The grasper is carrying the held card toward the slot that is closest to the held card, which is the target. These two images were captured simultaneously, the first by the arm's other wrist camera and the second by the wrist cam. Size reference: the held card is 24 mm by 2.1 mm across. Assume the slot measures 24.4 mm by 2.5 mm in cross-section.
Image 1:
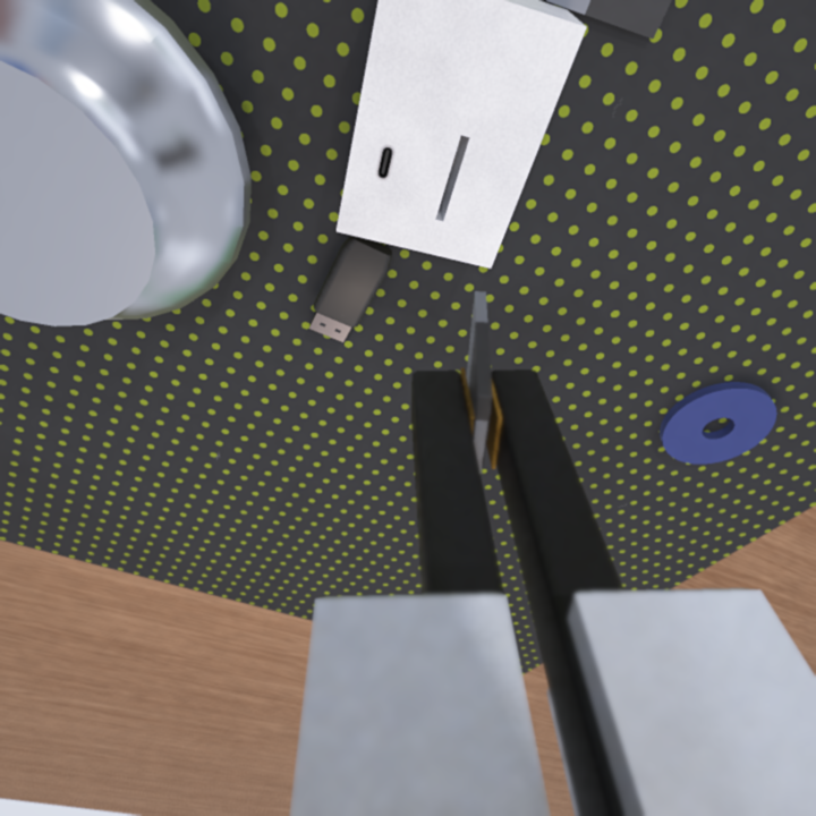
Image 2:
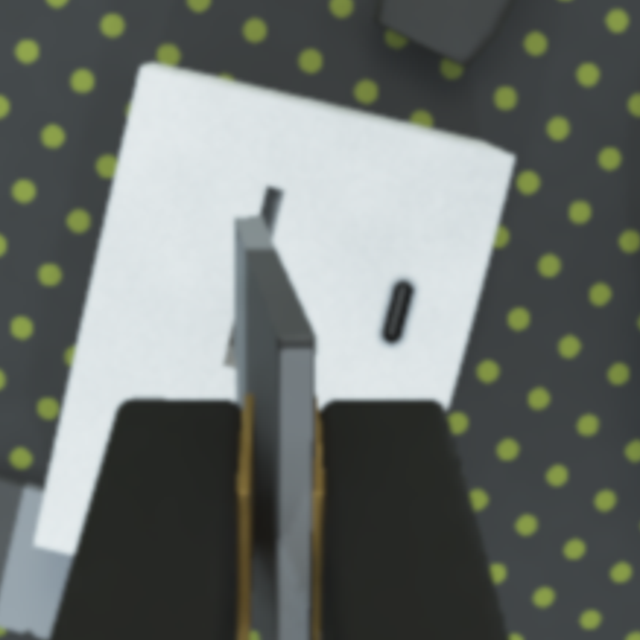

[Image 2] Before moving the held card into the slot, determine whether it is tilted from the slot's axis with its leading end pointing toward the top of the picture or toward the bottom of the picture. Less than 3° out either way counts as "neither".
Up
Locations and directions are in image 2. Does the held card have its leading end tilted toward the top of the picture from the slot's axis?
Yes
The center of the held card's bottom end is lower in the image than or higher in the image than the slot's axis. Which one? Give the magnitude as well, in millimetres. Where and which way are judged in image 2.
5.6 mm higher
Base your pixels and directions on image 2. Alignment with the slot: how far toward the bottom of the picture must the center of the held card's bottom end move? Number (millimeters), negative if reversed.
+5.6
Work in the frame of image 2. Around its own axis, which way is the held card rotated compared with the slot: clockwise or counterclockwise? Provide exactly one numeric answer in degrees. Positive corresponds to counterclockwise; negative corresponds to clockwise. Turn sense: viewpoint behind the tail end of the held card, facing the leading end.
+14
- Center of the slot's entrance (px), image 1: [451, 180]
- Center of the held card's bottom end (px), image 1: [474, 345]
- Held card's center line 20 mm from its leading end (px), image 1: [476, 408]
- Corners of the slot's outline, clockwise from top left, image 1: [460, 134], [470, 137], [443, 221], [435, 219]
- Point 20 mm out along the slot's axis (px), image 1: [456, 211]
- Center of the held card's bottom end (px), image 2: [247, 366]
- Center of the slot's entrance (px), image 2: [253, 278]
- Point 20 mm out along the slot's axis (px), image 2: [255, 309]
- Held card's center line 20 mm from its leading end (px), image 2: [273, 462]
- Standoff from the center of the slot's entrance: 69.6 mm
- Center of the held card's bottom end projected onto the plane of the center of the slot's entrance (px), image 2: [243, 235]
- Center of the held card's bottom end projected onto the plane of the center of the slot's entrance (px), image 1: [454, 200]
